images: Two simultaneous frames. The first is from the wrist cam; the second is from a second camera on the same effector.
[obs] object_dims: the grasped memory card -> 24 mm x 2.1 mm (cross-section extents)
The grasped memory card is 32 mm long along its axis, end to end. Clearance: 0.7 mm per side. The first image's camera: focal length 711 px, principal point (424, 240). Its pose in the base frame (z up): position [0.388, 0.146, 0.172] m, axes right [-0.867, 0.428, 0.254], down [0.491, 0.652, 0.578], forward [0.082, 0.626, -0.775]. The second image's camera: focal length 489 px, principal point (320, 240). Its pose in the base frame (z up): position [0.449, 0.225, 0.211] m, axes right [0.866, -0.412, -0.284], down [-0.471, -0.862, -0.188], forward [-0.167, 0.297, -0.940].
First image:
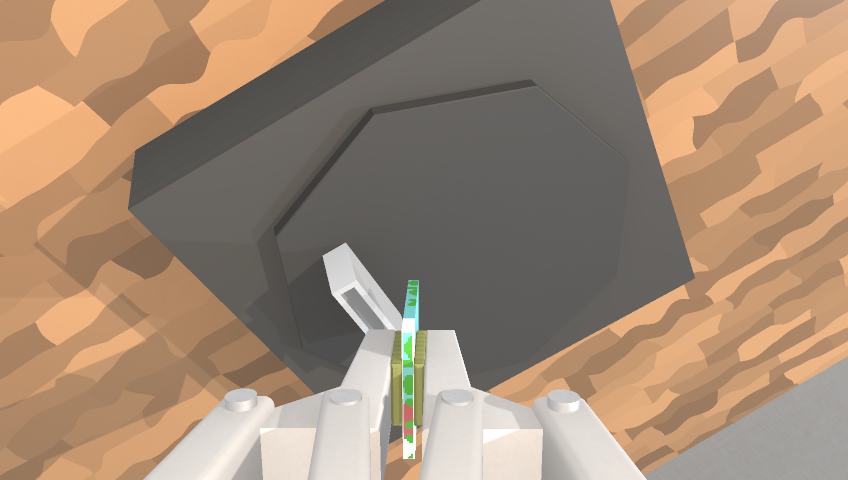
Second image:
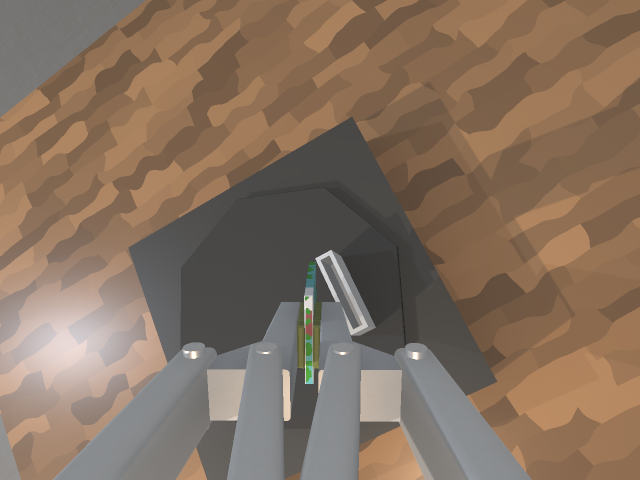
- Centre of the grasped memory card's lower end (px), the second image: (312, 298)
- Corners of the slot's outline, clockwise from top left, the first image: (340, 294), (354, 287), (406, 352), (393, 359)
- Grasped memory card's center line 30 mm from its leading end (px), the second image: (309, 337)
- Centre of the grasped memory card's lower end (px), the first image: (413, 332)
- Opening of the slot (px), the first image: (375, 324)
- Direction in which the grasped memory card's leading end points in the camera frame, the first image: [0.02, -0.22, 0.97]
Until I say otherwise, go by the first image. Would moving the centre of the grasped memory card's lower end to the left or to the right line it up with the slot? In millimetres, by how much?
Left, 7.6 mm
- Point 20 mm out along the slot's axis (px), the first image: (394, 390)
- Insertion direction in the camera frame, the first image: [-0.25, -0.58, 0.78]
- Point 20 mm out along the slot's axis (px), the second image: (324, 285)
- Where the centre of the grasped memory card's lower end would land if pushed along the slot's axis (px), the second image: (319, 300)
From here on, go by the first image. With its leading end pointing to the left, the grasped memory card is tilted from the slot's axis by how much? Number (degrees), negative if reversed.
-9
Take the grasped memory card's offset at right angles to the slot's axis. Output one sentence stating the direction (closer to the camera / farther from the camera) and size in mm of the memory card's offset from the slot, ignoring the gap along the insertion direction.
The memory card is 1.2 mm closer to the camera.
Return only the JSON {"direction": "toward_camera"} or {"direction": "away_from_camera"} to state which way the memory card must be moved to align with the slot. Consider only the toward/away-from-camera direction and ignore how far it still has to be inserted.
{"direction": "away_from_camera"}
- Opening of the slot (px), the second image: (340, 291)
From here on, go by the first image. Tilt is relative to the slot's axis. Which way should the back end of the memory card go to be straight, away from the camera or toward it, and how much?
Away from the camera, 27 degrees.
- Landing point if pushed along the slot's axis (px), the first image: (405, 310)
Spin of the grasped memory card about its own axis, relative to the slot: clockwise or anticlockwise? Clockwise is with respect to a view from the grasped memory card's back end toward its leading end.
Clockwise
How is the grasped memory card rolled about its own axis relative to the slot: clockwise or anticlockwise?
Clockwise
